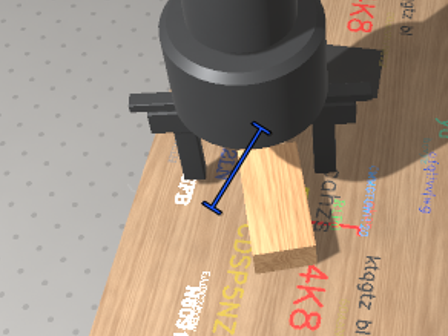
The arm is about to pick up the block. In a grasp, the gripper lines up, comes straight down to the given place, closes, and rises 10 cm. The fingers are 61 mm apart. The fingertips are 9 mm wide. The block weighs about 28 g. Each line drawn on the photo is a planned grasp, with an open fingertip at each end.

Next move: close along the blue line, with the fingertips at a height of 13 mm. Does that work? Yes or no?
No
